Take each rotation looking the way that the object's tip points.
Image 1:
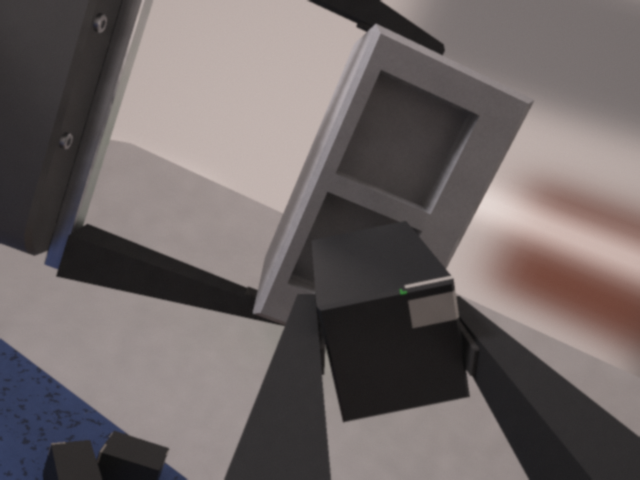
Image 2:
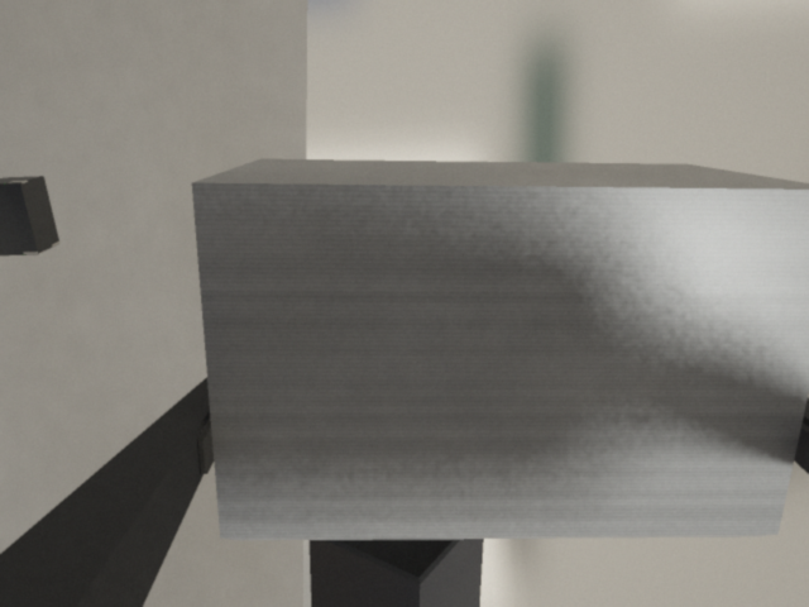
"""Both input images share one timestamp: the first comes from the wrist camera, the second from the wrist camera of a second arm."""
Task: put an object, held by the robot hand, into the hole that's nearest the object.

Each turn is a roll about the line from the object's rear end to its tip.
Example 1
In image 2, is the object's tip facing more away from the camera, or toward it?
toward
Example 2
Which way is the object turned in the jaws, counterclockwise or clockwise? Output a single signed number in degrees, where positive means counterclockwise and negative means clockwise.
13
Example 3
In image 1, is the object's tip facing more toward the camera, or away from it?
away
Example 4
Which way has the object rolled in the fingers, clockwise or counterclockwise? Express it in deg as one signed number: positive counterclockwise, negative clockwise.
13
